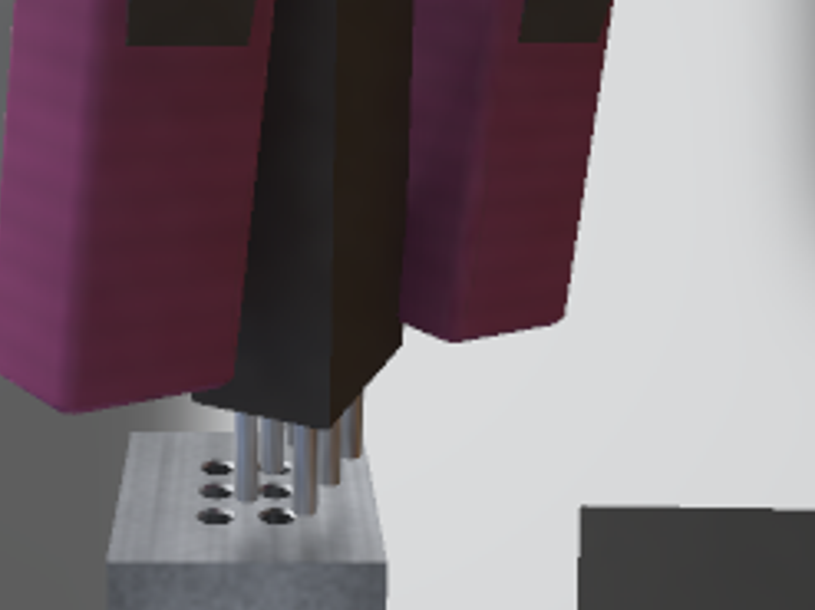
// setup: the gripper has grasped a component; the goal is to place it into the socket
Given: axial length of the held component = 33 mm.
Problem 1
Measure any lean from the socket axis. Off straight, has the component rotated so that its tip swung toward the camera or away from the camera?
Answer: Away from the camera
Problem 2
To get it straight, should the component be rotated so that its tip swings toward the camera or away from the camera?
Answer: Toward the camera
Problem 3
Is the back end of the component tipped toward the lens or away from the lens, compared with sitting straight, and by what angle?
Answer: Toward the lens, 6°
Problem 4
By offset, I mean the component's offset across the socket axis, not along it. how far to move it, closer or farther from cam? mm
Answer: farther, 2.5 mm
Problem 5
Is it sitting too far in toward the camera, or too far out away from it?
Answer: Too far in toward the camera
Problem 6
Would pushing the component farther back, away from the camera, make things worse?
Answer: No
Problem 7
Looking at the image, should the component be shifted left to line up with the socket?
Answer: Yes
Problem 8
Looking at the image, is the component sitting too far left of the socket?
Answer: No
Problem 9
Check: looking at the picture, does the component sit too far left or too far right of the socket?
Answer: Too far right
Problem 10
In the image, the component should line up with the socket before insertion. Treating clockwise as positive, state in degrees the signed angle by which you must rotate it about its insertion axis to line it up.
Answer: -25°
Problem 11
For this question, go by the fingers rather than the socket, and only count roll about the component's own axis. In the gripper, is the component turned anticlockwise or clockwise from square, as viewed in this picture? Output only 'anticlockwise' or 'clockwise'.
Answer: anticlockwise
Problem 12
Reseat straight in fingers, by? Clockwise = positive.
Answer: +26°
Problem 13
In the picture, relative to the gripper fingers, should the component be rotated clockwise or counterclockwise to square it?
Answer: It should be rotated clockwise.
